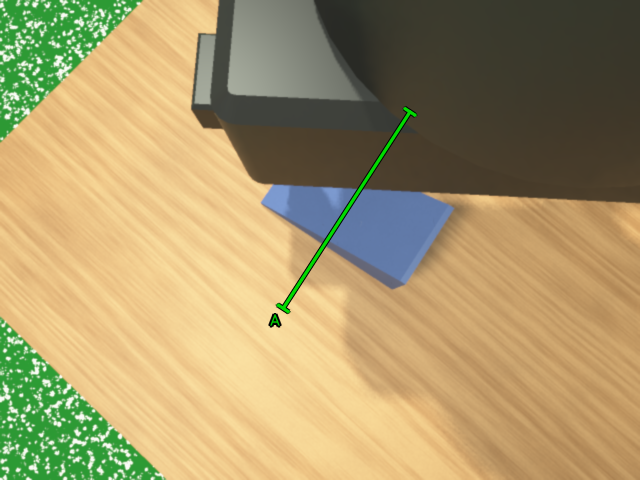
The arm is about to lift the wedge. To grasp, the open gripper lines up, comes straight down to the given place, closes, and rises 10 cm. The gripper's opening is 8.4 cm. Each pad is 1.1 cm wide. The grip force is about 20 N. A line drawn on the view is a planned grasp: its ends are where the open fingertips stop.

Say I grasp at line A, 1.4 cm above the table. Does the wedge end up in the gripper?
Yes
